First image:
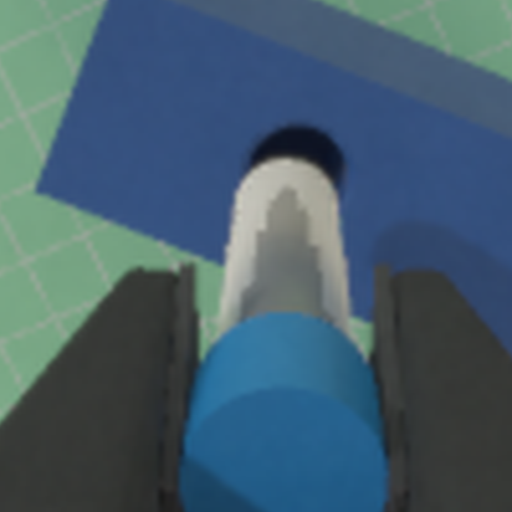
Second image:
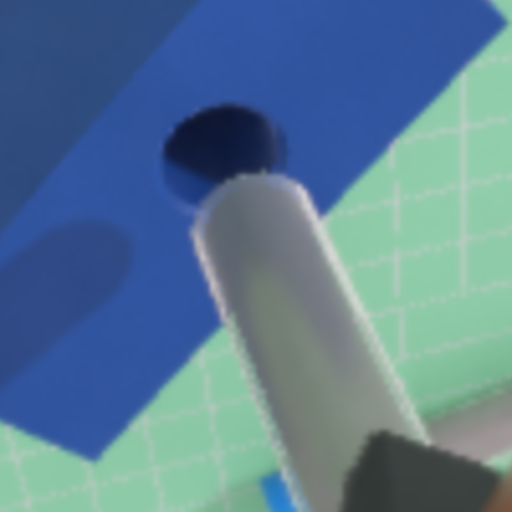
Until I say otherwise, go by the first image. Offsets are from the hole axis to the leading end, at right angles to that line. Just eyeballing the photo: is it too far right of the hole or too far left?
It's too far left.
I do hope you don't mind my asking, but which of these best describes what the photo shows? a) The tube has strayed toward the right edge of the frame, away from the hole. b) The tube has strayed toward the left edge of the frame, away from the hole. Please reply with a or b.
b
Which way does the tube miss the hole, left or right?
left
